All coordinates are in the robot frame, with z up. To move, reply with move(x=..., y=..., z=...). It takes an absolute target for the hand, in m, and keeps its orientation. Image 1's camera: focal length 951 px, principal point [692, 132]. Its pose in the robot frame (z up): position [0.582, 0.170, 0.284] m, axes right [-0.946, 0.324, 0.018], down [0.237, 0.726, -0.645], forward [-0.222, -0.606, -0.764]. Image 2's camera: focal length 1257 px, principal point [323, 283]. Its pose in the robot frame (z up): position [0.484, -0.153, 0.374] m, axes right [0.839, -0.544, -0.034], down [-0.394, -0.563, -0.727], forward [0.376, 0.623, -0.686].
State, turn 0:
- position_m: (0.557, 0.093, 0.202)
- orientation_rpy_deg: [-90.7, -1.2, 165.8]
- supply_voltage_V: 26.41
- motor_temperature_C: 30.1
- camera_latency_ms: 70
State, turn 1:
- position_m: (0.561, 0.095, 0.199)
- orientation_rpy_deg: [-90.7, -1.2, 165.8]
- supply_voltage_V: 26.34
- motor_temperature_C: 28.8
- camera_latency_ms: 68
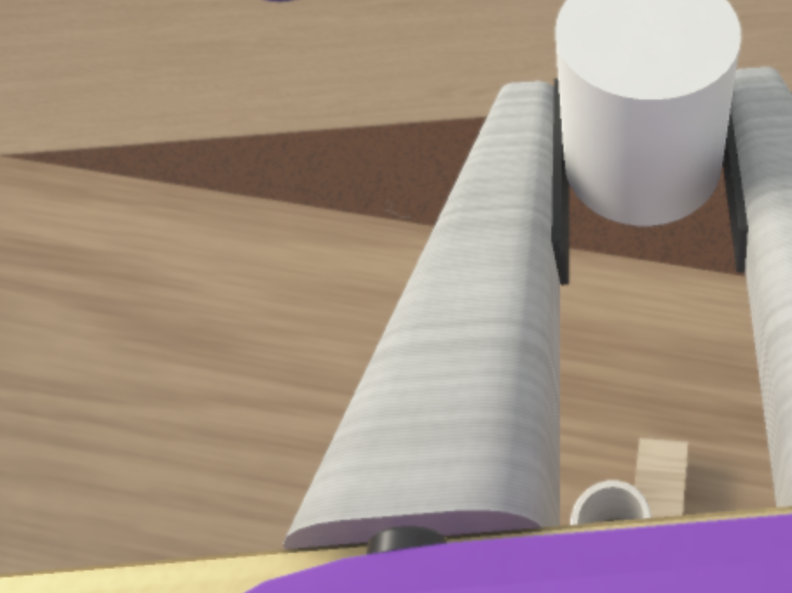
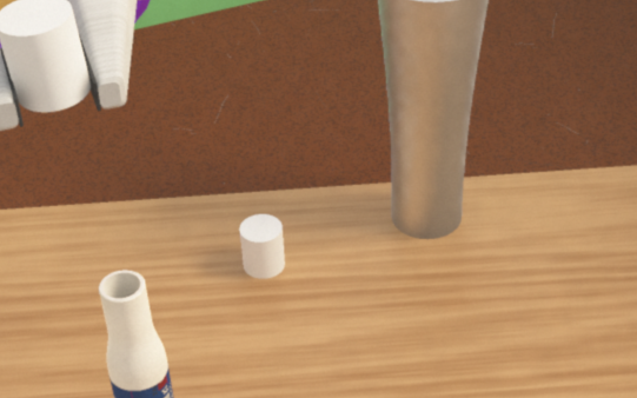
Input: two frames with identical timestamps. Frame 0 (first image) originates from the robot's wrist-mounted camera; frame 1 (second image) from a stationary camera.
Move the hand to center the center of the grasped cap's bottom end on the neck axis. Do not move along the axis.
move(x=0.572, y=0.106, z=0.199)
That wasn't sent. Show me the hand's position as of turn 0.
(0.557, 0.093, 0.202)
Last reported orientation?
[-90.7, -1.2, 165.8]
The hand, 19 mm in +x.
move(x=0.580, y=0.095, z=0.199)
